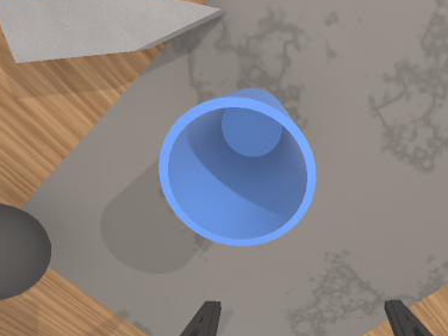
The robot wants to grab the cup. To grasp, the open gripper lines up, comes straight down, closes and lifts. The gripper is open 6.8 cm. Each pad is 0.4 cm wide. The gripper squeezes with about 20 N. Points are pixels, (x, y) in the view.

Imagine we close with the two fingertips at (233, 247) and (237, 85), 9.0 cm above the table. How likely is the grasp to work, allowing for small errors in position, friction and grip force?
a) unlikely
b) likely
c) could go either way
c
